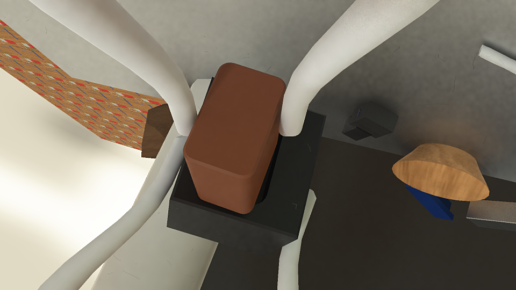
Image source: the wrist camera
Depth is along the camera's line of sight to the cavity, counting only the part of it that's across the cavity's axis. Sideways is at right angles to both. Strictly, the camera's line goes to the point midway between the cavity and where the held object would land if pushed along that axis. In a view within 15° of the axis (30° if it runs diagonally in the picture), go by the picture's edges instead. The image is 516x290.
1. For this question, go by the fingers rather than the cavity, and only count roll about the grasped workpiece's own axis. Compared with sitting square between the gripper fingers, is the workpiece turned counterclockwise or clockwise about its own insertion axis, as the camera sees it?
Clockwise
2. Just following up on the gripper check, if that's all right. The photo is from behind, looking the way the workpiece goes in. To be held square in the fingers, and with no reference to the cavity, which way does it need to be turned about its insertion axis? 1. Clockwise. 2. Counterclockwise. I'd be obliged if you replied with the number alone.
2
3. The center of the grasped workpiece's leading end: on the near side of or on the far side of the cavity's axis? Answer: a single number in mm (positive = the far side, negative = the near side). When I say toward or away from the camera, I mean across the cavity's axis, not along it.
-5.8
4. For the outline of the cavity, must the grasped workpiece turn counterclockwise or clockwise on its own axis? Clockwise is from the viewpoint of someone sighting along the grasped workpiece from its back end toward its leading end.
counterclockwise
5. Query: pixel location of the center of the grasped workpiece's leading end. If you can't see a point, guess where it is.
(238, 165)
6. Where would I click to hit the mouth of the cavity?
(244, 151)
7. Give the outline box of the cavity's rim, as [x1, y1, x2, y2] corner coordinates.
[197, 98, 287, 208]
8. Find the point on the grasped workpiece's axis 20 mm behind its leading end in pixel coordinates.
(237, 141)
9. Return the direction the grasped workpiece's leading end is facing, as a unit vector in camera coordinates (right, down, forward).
[-0.02, 0.37, 0.93]
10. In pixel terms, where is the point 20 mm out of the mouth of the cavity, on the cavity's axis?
(256, 130)
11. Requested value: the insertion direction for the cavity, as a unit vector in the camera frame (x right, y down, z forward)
[-0.20, 0.32, 0.93]
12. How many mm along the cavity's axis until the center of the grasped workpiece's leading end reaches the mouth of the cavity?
2.1 mm
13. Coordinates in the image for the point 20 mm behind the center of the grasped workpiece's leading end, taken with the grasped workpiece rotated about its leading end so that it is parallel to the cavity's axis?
(249, 145)
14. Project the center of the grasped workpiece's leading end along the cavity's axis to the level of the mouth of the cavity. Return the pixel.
(237, 167)
